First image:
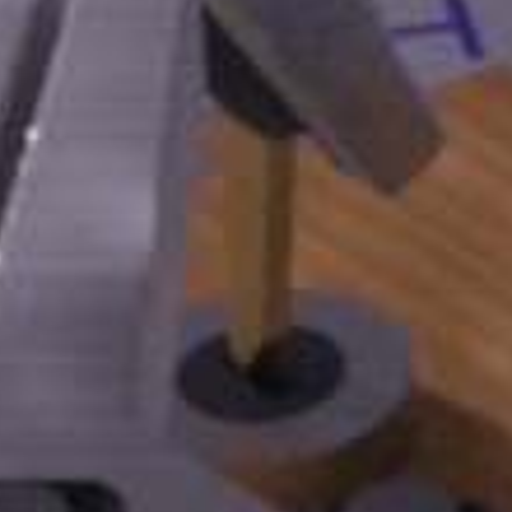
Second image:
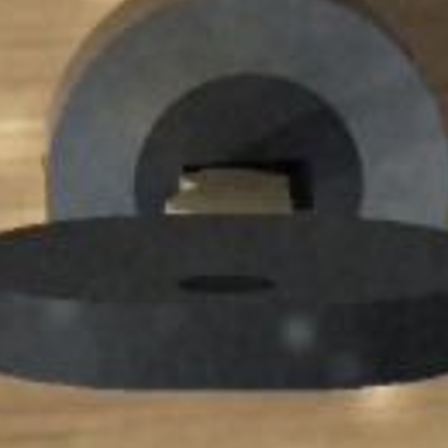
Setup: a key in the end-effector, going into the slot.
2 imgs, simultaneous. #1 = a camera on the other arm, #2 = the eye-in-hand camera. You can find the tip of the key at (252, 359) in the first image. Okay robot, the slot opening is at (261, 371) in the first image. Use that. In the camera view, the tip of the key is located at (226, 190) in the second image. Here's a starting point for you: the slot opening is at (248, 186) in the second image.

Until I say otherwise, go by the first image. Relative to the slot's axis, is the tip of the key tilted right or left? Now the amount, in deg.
left, 6.7°
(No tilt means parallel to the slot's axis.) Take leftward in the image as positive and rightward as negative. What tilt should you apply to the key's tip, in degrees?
-6.7°
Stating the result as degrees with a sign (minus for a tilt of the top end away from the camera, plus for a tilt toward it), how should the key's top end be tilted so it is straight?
+7.6°
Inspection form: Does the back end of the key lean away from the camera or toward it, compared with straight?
The back end leans 7.6° away from the camera.
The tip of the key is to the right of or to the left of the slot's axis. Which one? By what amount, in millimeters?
left, 1 mm
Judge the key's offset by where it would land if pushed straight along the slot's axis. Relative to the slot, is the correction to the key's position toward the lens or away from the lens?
Toward the lens
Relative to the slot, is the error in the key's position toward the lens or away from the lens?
Away from the lens
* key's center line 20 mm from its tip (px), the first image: (261, 97)
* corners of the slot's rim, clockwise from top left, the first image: (219, 357), (253, 343), (304, 386), (269, 401)
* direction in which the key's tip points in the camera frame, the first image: [-0.06, 0.96, 0.28]
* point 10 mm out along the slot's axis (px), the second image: (264, 249)
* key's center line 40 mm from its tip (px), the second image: (226, 345)
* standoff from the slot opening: 0 mm
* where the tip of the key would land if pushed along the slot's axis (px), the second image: (225, 187)
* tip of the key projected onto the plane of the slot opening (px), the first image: (252, 363)
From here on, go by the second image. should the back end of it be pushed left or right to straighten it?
right
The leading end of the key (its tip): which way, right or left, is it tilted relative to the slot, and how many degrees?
Right, 1.7°
